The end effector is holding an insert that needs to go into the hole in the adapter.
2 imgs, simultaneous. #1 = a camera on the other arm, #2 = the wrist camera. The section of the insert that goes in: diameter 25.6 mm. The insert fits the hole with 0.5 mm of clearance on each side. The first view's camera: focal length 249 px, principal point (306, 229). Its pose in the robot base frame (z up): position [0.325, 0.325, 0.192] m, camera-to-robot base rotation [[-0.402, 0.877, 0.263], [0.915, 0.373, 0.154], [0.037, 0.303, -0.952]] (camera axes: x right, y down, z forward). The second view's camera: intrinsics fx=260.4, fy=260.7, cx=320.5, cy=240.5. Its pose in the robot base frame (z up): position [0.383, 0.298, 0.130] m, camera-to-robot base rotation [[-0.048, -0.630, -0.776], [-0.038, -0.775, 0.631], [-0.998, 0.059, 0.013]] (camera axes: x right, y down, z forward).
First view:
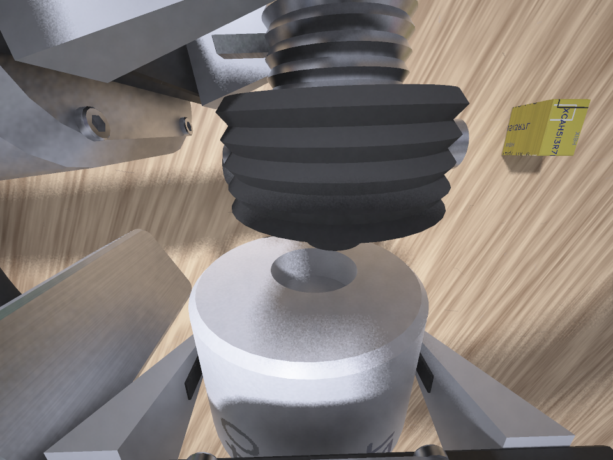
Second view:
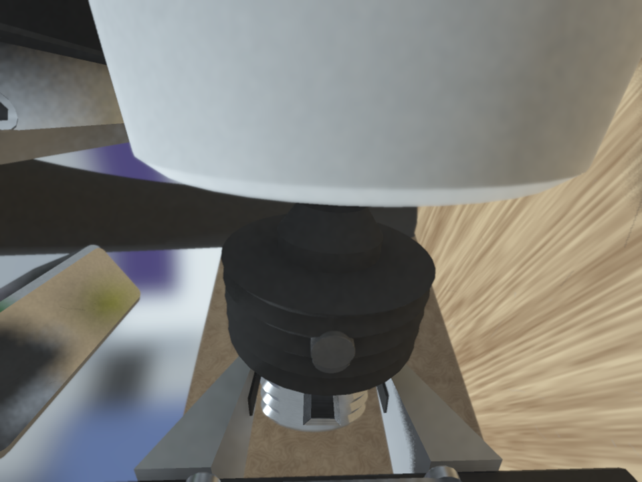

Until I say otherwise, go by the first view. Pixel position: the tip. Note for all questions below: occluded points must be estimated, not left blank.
(333, 236)
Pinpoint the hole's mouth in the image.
(313, 266)
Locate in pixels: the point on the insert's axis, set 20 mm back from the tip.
(334, 162)
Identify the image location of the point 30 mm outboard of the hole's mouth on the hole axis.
(314, 168)
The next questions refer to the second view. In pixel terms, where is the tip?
(332, 201)
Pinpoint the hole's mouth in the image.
(359, 150)
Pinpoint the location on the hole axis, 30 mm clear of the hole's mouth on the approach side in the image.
(349, 278)
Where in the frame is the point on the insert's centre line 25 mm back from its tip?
(324, 290)
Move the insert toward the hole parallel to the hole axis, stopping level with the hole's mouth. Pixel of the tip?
(334, 147)
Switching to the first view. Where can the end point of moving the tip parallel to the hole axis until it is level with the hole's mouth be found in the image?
(331, 274)
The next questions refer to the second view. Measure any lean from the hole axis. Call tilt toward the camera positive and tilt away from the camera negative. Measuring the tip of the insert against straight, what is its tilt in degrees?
-1.7°
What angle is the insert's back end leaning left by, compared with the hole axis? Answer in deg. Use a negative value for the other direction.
+3.1
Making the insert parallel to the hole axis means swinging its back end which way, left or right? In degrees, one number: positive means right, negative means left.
+3.1
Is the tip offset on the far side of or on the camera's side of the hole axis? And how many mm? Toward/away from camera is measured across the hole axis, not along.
4.5 mm to the far side
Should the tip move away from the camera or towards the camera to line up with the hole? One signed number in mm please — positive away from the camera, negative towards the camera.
-4.5
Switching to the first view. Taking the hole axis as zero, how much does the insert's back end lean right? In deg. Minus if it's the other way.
-1.0
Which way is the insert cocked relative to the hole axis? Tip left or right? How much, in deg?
1.0 deg right
